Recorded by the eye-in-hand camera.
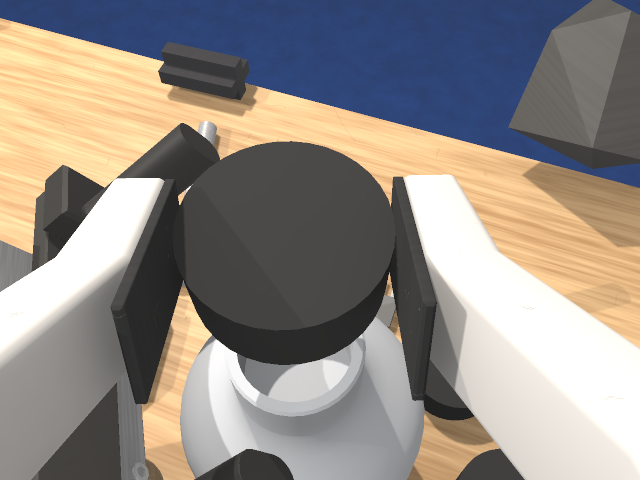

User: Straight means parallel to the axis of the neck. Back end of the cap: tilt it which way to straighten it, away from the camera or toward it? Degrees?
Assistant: Away from the camera, 2°
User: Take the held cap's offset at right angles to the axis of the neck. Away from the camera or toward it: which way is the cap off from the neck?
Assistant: away
